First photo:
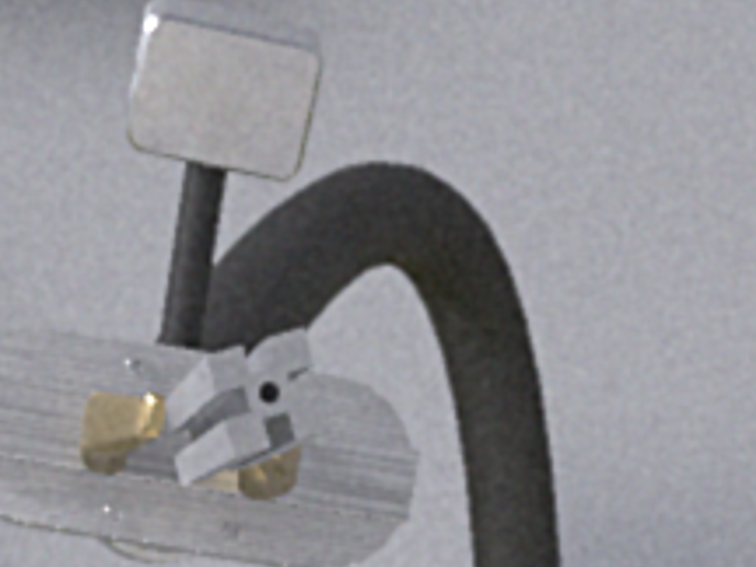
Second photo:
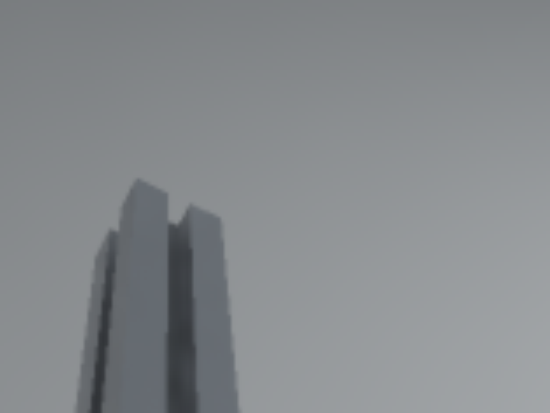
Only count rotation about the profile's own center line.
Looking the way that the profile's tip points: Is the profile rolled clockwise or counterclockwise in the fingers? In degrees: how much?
Clockwise, 25°

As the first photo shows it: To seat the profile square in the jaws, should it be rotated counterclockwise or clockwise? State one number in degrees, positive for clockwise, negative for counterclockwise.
25

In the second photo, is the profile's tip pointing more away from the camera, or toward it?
Away

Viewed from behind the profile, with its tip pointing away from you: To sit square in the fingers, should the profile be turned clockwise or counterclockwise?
Counterclockwise
